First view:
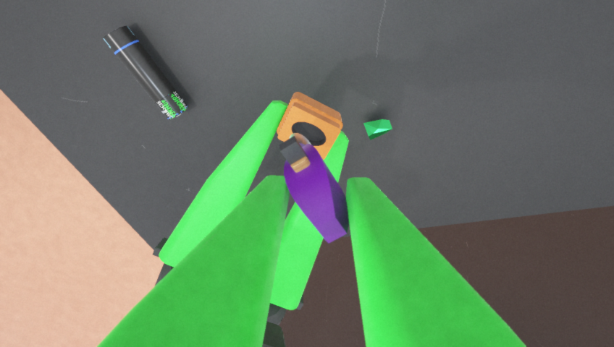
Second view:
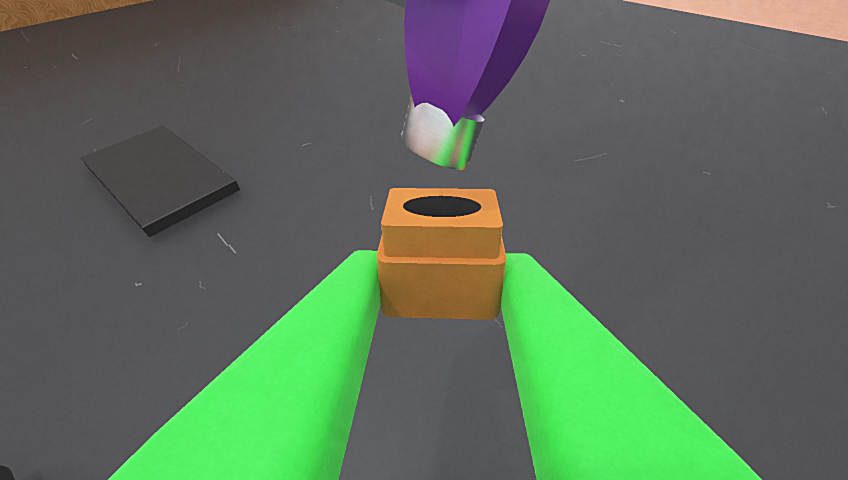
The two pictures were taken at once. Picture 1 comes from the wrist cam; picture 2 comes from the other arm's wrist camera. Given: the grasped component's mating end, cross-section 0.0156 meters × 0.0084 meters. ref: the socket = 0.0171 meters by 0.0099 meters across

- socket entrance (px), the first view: [308, 134]
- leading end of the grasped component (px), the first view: [301, 147]
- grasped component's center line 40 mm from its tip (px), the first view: [323, 209]
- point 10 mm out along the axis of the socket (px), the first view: [307, 141]
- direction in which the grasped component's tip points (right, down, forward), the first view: [-0.19, -0.54, 0.82]
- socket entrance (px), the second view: [441, 205]
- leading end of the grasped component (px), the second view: [433, 153]
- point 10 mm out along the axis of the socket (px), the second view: [442, 162]
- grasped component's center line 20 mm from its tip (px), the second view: [464, 44]
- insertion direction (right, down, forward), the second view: [0.01, 0.84, 0.54]
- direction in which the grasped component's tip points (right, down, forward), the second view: [-0.25, 0.81, 0.53]
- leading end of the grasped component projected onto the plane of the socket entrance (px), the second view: [432, 210]
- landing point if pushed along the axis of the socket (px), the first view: [302, 136]

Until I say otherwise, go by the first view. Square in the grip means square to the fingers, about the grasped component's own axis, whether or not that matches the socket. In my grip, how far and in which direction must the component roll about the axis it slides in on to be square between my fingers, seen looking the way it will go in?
29° clockwise

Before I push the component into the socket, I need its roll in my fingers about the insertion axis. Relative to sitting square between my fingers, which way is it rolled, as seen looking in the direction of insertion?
Counterclockwise

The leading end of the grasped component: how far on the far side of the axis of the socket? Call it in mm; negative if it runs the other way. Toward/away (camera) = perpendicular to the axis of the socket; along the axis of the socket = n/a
2

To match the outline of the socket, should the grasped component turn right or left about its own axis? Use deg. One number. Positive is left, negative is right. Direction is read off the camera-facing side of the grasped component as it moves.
34

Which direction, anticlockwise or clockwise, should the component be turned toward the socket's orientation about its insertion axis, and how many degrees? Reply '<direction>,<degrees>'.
anticlockwise,34

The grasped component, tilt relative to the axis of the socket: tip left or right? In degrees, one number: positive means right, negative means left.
-14

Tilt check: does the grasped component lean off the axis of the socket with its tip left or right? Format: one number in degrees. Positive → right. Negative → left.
-14

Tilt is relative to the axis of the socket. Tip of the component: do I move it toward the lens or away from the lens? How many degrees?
Away from the lens, 5°

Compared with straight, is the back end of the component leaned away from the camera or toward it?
Away from the camera
